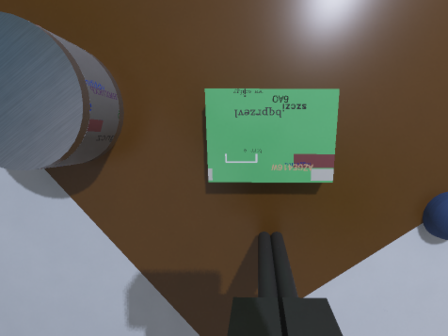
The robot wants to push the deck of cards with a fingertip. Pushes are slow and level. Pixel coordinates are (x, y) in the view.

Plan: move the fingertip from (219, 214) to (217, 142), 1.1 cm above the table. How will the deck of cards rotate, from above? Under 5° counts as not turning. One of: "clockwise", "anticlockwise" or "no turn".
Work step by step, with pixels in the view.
In the view, it goes mostly up.
The center of mass is at (270, 137).
The push's line passes left of the center of mass.
Pushing up, left of the center of mass, turns it clockwise.
Answer: clockwise
